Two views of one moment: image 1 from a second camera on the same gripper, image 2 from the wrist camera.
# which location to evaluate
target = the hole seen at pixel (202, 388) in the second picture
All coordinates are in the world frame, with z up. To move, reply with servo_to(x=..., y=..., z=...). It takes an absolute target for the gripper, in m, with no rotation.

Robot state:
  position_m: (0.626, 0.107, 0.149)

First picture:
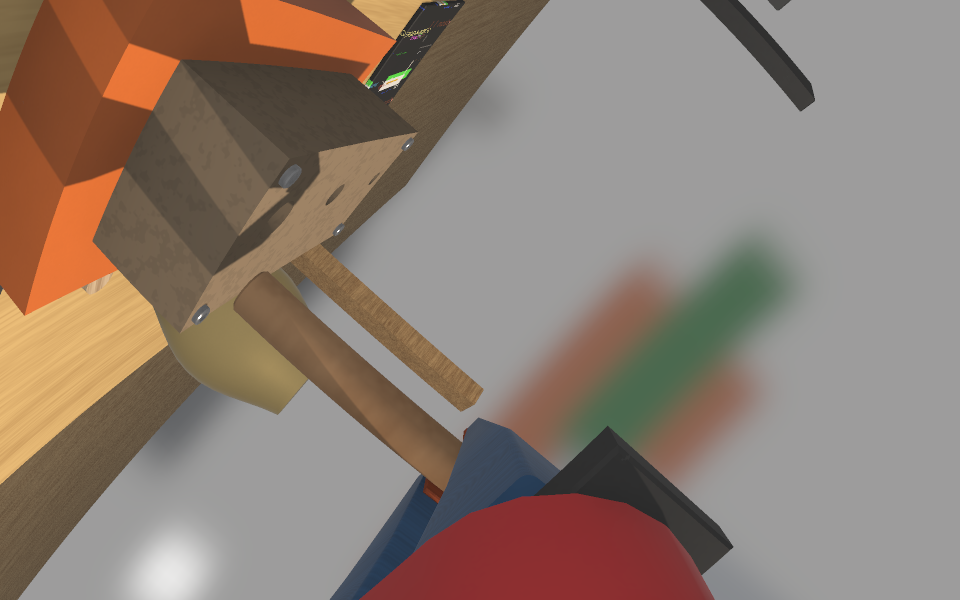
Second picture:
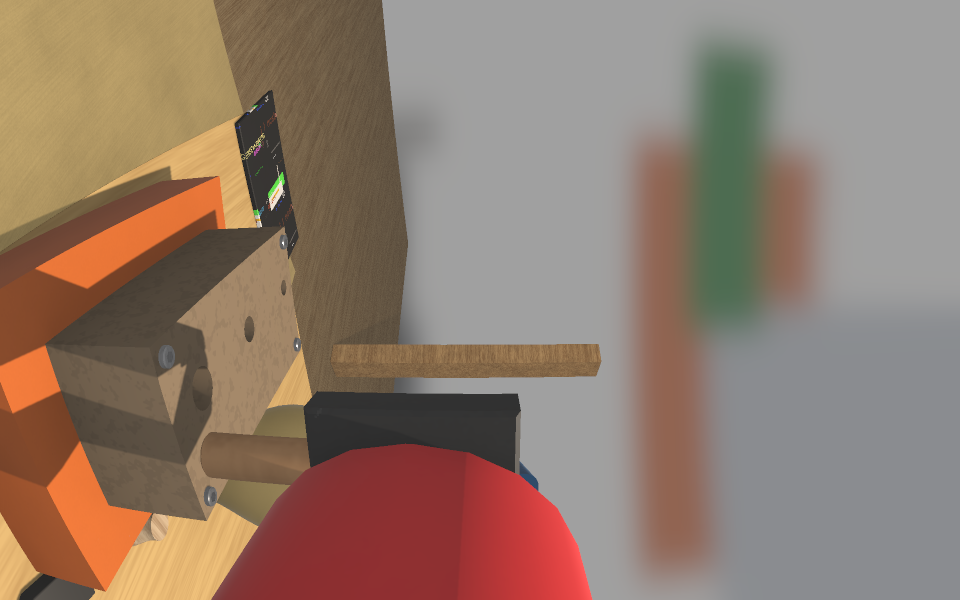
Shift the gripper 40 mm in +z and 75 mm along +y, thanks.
servo_to(x=0.626, y=0.182, z=0.189)
